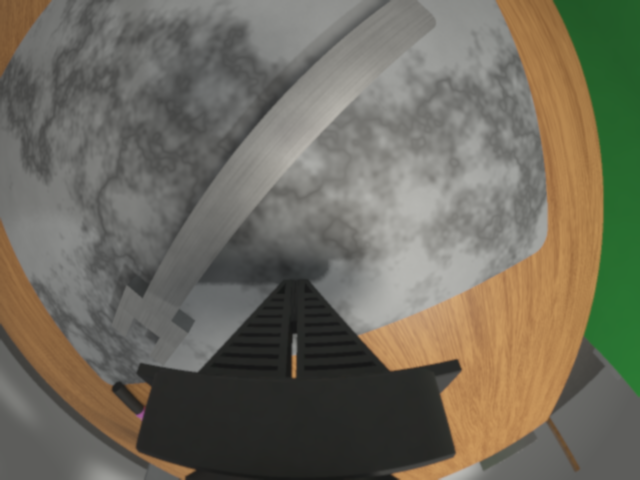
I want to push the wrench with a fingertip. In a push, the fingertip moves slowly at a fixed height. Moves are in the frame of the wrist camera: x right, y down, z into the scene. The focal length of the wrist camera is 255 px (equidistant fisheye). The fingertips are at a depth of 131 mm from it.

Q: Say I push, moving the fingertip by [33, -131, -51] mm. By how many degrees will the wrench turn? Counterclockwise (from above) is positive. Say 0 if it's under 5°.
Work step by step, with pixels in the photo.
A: The push goes from [296, 286] to [365, 4].
In the photo, it goes mostly up.
The center of mass is at [214, 222].
The push's line passes right of the center of mass.
Pushing up, right of the center of mass, turns it counterclockwise.
Answer: 12

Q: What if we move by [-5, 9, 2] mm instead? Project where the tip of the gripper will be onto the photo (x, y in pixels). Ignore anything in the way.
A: [287, 301]
